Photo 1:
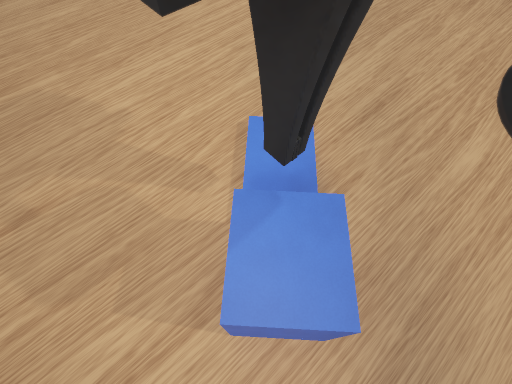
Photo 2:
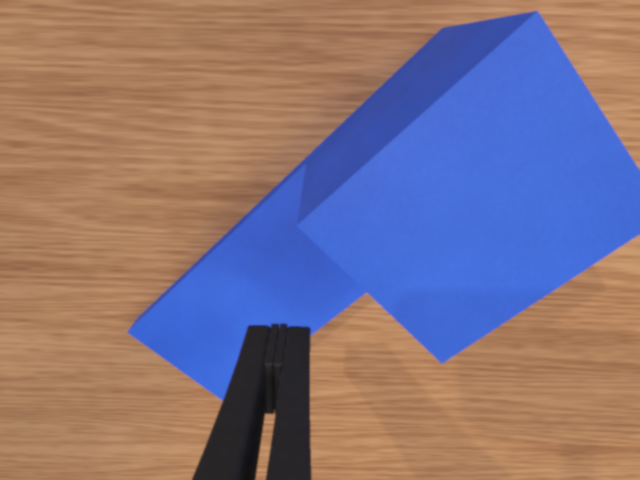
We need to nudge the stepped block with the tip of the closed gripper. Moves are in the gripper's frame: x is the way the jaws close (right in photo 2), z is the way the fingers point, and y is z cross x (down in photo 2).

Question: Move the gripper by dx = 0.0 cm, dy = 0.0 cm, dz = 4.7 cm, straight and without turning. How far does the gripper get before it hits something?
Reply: About 4.1 cm

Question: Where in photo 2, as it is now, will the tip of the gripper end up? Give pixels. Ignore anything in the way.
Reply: (291, 268)

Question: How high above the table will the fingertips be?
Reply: 0.3 cm

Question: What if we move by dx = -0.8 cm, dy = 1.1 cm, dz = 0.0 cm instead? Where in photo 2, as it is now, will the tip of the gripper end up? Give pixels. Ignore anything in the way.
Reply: (252, 375)

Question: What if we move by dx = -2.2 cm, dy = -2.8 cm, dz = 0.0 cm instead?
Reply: (193, 258)
